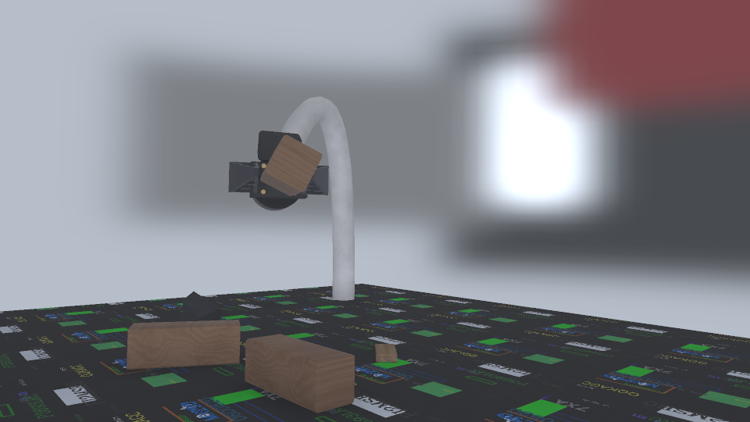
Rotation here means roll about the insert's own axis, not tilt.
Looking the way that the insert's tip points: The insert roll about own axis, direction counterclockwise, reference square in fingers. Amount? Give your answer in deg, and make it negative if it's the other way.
26

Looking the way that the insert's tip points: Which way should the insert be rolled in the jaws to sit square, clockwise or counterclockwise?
clockwise

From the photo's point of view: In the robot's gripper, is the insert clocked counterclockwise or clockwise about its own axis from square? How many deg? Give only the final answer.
26° clockwise
